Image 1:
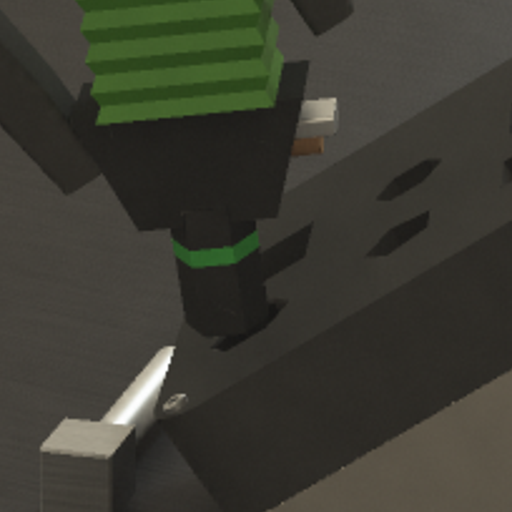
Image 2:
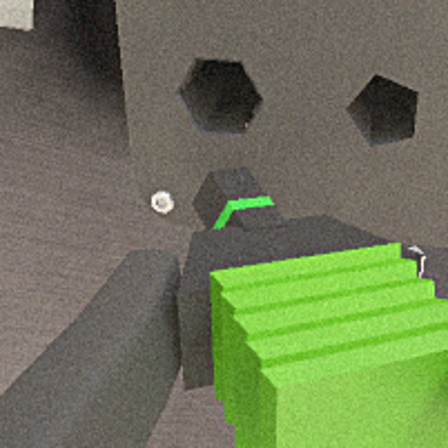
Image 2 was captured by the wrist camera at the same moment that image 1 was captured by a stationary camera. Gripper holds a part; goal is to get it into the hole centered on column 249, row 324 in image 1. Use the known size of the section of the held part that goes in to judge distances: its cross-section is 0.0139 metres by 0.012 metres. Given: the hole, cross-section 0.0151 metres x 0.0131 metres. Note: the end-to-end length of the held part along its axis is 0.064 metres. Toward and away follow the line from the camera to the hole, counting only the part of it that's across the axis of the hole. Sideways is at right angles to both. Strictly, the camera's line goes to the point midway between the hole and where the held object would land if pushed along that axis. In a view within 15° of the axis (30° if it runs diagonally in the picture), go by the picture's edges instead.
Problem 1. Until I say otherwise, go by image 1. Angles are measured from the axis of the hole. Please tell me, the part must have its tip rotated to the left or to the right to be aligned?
To the right.

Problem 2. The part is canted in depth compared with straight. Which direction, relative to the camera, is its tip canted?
Away from the camera

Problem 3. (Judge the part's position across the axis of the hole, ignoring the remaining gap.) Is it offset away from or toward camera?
Toward
